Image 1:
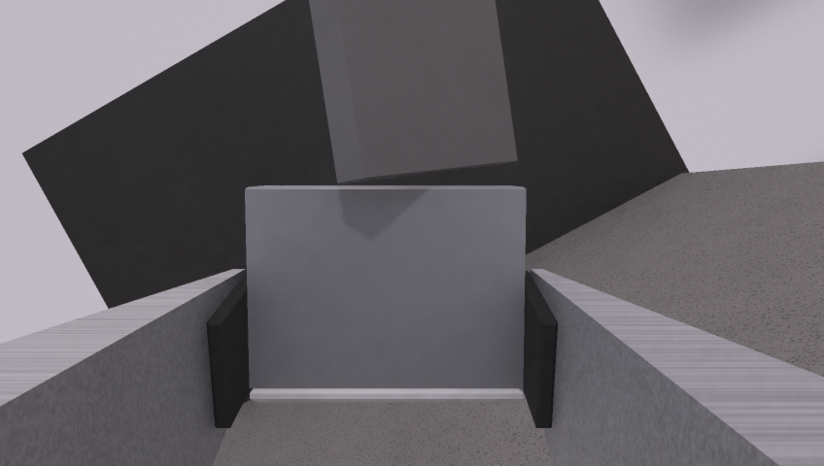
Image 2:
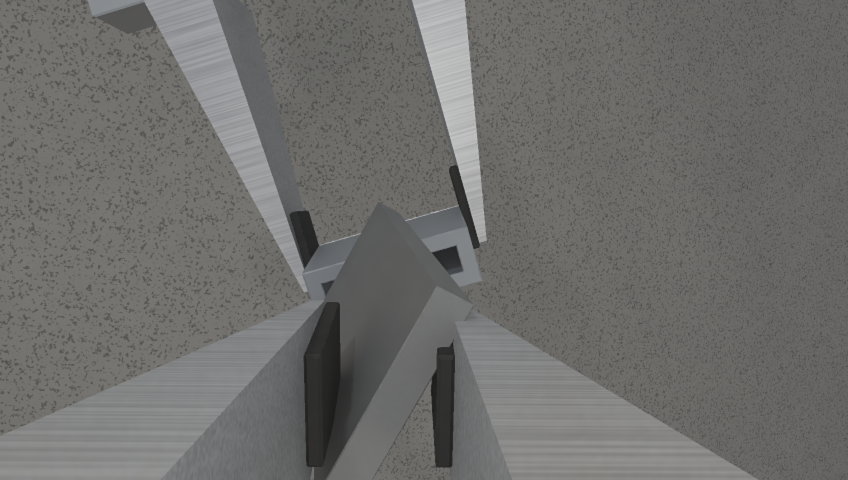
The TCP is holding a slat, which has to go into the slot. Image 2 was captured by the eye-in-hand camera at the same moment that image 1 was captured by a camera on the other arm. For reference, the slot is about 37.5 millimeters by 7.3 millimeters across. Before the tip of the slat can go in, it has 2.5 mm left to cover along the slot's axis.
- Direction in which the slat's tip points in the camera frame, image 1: [0.15, 0.99, 0.05]
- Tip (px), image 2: [355, 267]
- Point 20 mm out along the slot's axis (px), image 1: [386, 70]
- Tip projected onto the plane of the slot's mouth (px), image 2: [355, 265]
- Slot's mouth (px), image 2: [392, 277]
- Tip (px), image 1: [436, 171]

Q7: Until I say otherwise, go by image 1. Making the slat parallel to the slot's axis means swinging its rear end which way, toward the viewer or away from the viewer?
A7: Toward

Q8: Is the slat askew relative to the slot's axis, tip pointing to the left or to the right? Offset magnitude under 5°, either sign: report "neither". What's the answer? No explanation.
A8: Right

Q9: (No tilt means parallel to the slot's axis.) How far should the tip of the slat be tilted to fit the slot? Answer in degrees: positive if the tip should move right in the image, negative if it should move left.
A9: -8.5°

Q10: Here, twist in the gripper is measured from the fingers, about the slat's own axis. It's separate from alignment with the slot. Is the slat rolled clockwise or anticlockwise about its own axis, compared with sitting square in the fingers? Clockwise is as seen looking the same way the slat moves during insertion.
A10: Clockwise
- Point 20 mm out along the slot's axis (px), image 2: [389, 300]
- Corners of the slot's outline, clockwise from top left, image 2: [321, 284], [456, 245], [463, 271], [329, 309]

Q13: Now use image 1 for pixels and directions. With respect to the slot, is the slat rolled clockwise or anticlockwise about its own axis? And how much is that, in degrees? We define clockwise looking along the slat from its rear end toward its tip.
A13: Anticlockwise, 44.0°
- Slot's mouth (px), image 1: [387, 186]
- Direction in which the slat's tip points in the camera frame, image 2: [-0.17, -0.20, 0.97]
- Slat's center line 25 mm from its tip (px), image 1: [413, 20]
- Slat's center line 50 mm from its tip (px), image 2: [372, 330]

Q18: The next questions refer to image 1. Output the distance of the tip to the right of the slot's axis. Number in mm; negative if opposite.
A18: 8.3

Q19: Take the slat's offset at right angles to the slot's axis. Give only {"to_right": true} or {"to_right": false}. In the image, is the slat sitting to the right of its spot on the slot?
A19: {"to_right": true}
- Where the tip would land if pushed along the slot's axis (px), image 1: [436, 186]
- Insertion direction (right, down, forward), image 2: [-0.02, -0.21, 0.98]

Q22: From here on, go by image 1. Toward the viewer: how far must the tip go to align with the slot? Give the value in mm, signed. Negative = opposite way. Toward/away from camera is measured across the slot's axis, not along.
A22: -6.1

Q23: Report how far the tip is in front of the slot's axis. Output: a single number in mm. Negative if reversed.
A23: 6.1

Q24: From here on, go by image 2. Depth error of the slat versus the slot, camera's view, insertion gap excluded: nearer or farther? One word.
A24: nearer

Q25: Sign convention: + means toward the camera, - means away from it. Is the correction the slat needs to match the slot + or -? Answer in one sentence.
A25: The correction is -.
